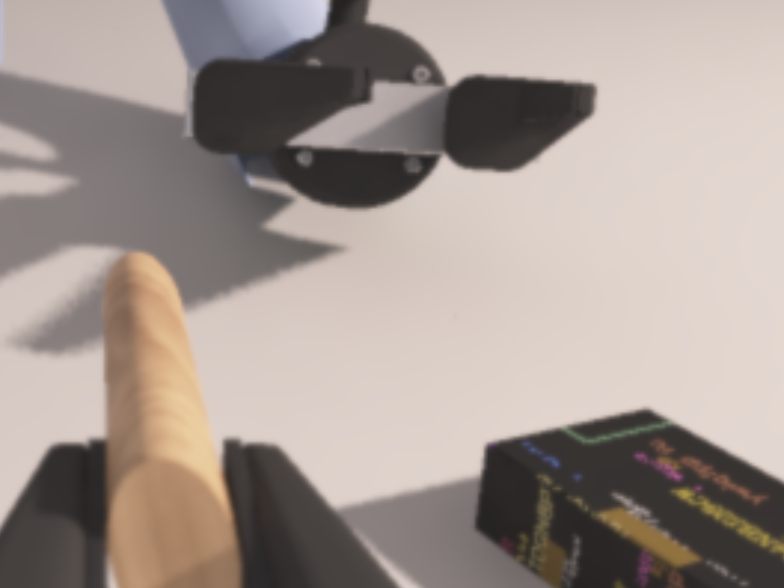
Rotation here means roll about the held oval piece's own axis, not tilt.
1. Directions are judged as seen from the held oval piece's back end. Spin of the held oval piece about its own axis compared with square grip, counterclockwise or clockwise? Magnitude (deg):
counterclockwise, 12°
